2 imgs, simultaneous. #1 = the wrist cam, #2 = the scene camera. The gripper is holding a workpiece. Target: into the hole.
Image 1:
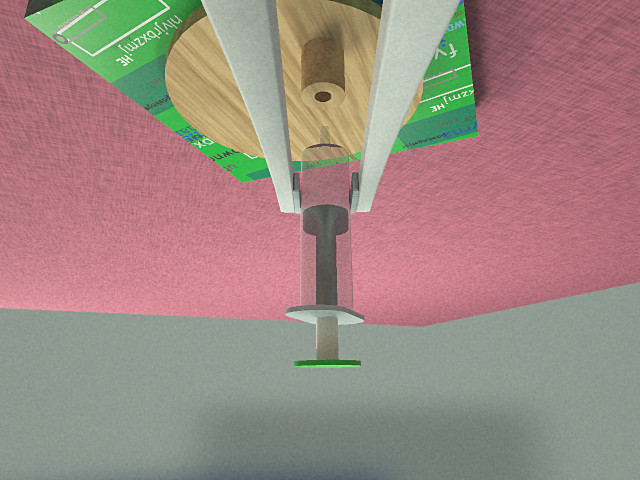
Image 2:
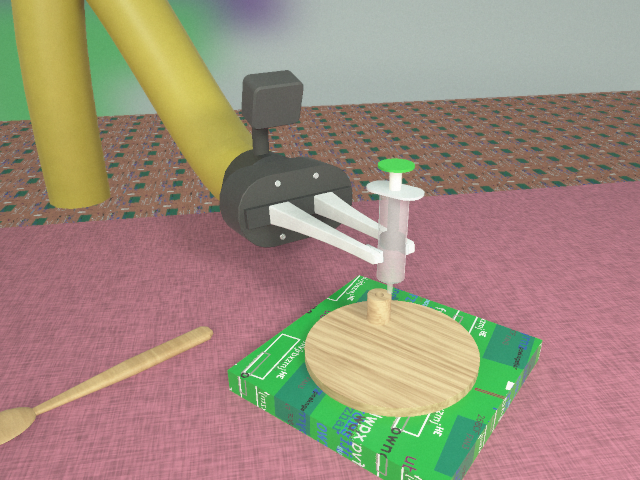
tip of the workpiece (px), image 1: (324, 128)
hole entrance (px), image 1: (323, 96)
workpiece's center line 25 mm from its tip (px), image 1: (325, 189)
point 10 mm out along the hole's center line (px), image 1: (323, 120)
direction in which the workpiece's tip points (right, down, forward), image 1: [-0.01, -0.95, 0.31]
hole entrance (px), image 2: (379, 294)
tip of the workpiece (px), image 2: (389, 292)
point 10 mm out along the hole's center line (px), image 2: (380, 281)
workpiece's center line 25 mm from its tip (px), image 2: (391, 258)
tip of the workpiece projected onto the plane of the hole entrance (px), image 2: (389, 301)
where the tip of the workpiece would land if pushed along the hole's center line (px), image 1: (324, 113)

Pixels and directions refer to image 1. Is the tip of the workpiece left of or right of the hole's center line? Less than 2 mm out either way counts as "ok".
ok

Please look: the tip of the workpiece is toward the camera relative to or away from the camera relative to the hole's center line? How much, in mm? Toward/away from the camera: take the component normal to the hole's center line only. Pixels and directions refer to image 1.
9.9 mm away

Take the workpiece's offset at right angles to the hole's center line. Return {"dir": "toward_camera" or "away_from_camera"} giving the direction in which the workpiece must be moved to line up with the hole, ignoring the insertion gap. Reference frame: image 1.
{"dir": "toward_camera"}
